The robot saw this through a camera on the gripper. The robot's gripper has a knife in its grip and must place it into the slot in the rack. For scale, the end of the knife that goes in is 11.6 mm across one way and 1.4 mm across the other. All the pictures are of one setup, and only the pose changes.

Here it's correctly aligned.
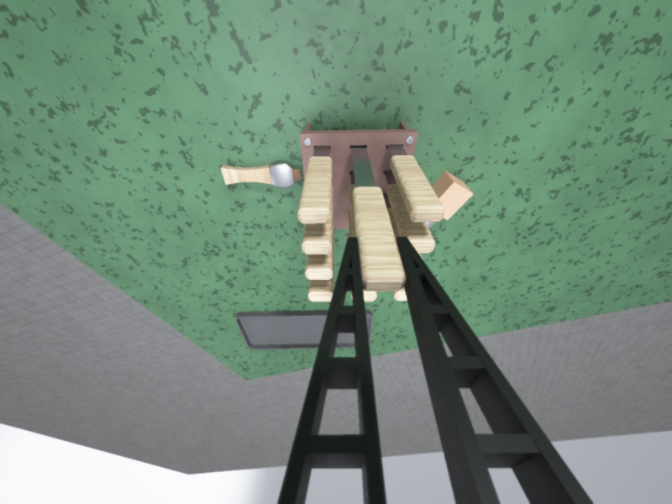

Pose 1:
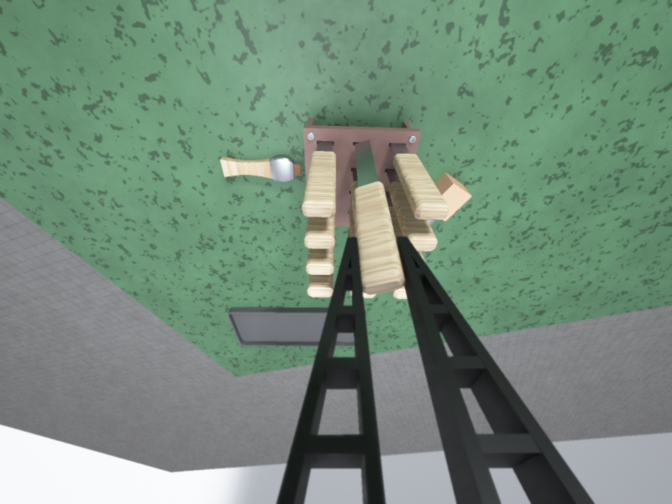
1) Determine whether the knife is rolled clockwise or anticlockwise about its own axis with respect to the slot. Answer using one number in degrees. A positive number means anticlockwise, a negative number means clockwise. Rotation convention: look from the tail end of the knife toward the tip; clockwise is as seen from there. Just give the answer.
21.5
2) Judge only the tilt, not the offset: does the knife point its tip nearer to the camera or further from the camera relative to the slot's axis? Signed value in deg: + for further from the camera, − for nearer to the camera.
-1.7
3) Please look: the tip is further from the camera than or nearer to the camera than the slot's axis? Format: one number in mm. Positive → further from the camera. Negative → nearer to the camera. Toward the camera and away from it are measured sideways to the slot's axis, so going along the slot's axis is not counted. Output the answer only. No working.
-2.5
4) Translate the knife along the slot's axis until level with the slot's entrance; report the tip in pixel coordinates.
[361, 140]
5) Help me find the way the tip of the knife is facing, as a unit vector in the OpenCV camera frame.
[0.02, -0.68, 0.73]
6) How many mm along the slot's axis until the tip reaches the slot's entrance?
3.9 mm

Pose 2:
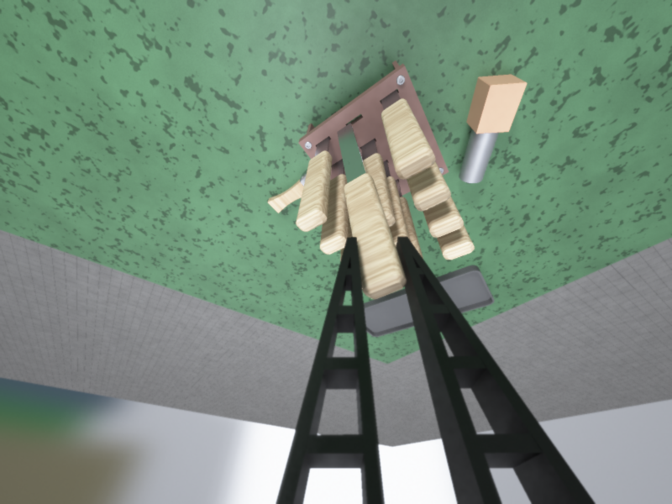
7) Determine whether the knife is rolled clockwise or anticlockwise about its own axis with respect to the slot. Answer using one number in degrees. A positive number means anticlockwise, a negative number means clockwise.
-2.1
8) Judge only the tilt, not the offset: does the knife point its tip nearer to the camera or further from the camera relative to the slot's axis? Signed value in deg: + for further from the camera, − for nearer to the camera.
-3.1
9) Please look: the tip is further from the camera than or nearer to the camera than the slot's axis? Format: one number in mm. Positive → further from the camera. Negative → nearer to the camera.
2.9
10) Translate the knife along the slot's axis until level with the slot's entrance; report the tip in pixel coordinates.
[344, 125]
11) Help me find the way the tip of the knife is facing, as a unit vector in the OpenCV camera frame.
[-0.09, -0.74, 0.66]
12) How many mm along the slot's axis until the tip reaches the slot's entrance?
4.2 mm

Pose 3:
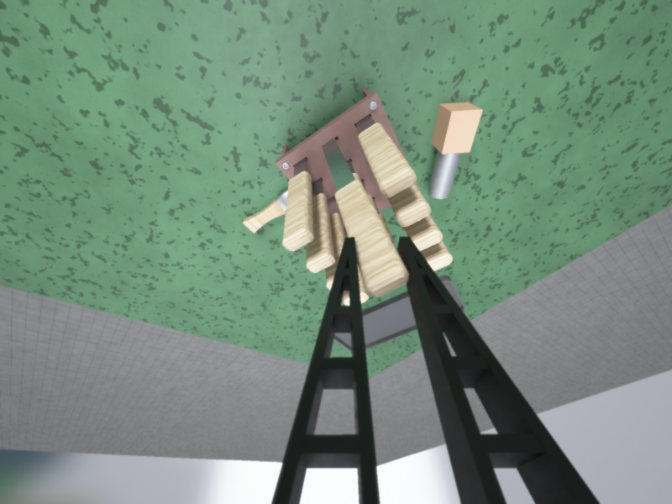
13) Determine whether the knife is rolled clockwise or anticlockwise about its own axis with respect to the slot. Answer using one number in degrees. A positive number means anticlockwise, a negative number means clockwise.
-0.7
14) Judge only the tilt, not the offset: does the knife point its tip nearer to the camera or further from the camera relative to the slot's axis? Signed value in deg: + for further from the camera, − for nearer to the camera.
-2.2
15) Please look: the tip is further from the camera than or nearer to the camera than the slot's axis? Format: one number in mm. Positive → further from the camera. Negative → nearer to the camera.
-0.7
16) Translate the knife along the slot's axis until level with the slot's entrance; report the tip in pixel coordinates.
[328, 142]
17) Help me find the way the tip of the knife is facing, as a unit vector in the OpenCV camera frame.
[-0.18, -0.67, 0.72]
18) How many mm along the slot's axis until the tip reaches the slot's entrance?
1.2 mm

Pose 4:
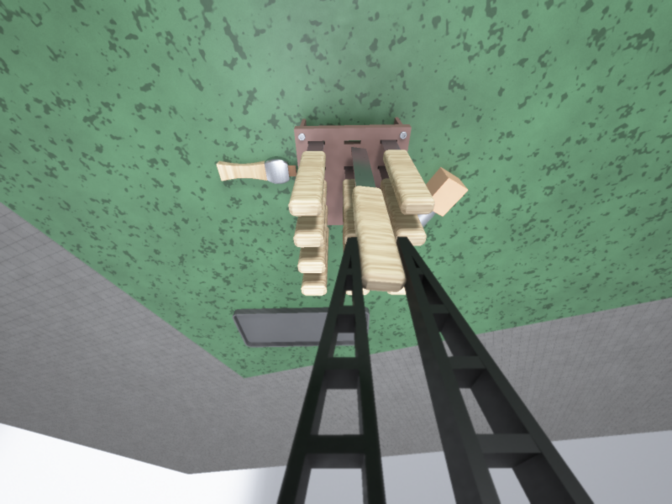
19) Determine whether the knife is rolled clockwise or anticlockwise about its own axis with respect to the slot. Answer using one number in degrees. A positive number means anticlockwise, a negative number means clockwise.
-7.6
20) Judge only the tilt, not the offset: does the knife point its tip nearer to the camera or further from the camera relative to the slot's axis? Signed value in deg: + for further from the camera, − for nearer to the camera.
0.0
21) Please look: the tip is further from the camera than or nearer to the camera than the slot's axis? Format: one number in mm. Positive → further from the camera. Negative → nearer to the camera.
3.4
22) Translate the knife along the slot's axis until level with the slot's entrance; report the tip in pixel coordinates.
[358, 145]
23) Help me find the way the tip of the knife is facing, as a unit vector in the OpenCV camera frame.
[0.00, -0.65, 0.76]
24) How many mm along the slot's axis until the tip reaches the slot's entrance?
5.7 mm

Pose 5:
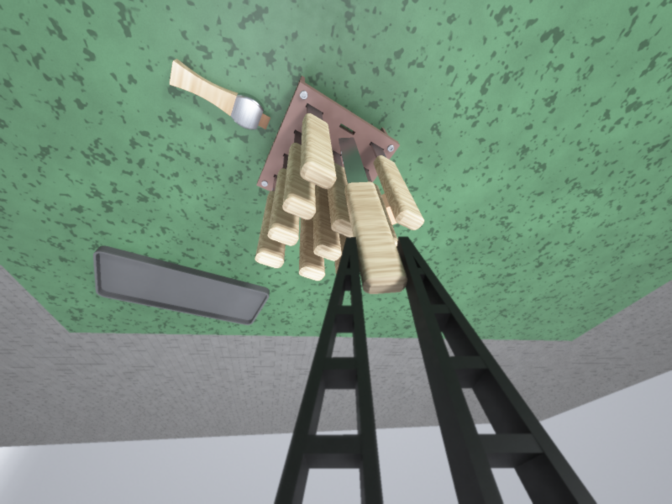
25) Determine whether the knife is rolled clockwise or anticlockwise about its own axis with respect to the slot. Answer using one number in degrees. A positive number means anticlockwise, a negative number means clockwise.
31.3
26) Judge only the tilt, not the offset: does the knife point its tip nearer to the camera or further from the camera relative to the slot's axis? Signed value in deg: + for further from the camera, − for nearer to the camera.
0.0
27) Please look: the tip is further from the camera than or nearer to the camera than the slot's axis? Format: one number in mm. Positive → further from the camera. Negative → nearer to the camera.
2.4
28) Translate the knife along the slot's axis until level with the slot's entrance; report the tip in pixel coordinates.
[344, 133]
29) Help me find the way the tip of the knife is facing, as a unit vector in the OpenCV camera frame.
[-0.08, -0.70, 0.71]
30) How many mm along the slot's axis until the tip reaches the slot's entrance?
8.7 mm

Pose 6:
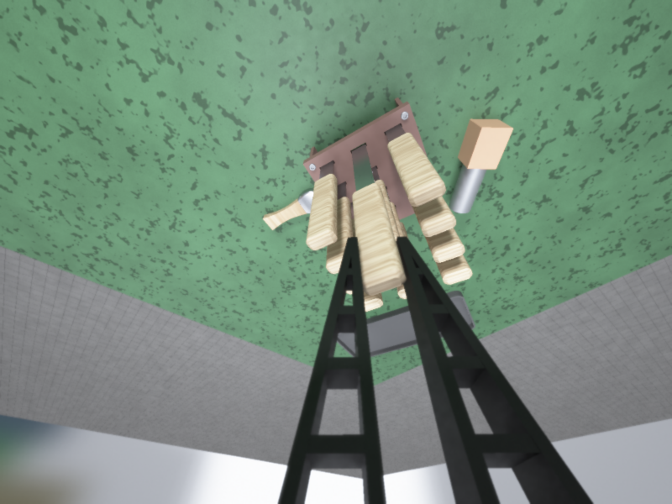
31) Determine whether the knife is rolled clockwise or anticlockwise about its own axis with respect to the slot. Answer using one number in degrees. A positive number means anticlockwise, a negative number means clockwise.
0.0
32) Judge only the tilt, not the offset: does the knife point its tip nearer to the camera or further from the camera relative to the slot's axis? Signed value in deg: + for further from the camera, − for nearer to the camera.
0.1
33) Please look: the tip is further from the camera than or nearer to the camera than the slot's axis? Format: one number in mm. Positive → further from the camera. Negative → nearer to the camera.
-0.1
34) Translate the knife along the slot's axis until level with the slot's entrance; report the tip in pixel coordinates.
[358, 148]
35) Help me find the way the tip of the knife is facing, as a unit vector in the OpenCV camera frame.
[0.00, -0.65, 0.76]
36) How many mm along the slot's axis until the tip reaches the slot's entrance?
0.2 mm

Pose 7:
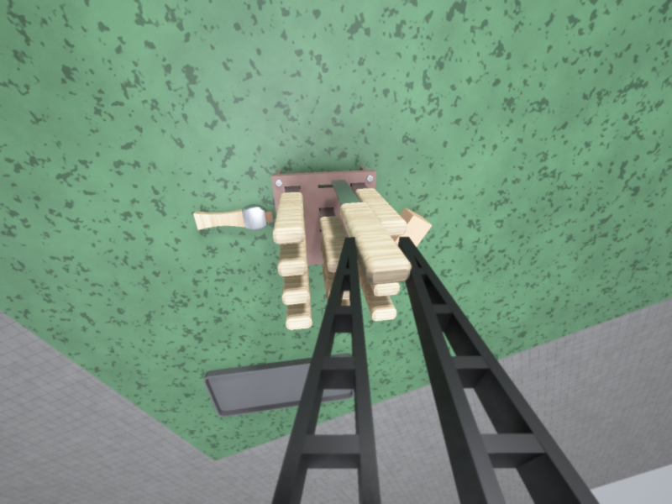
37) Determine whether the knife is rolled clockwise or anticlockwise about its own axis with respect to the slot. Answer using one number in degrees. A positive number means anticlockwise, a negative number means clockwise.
0.6
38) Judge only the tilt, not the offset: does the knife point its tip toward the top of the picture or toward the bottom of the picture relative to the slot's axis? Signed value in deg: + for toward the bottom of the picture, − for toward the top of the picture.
0.0
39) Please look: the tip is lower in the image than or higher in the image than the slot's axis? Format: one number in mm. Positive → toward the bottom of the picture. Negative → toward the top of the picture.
-6.8
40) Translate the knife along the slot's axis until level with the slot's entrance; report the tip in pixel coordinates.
[336, 177]
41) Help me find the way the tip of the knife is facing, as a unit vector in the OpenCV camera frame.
[-0.12, -0.47, 0.87]
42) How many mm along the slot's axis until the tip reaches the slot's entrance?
Hard to tell at this size: probably 0 to 17 mm. A closer look would settle it.
